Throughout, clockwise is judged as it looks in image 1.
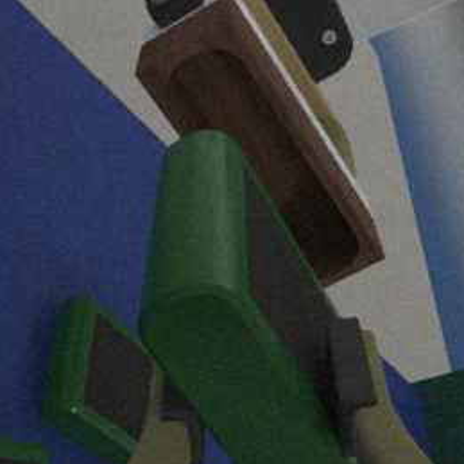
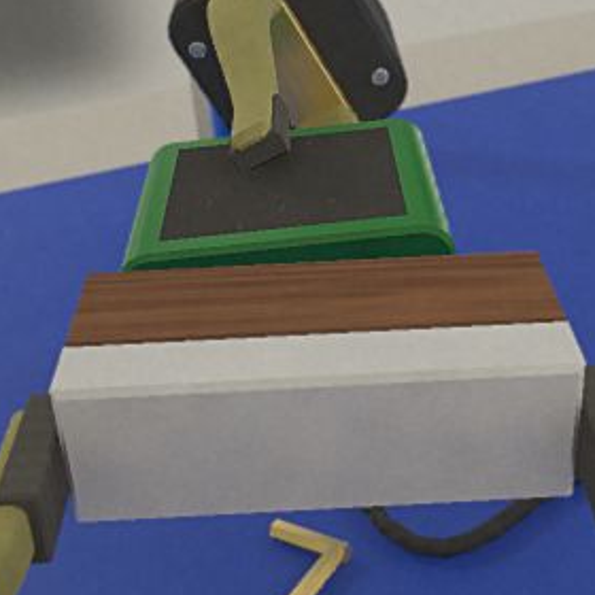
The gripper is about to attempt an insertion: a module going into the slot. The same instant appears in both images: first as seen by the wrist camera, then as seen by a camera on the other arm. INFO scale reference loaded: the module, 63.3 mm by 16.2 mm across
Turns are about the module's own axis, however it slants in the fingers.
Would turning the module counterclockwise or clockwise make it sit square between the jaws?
clockwise

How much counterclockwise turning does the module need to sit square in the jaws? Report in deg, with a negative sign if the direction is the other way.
-23.9
